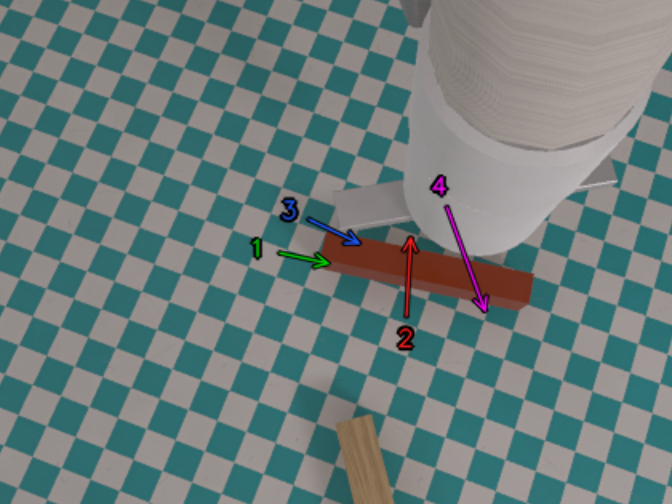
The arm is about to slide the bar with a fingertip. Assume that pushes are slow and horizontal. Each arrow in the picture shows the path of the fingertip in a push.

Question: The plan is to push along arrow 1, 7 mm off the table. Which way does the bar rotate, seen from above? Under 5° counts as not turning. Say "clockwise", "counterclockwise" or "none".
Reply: none
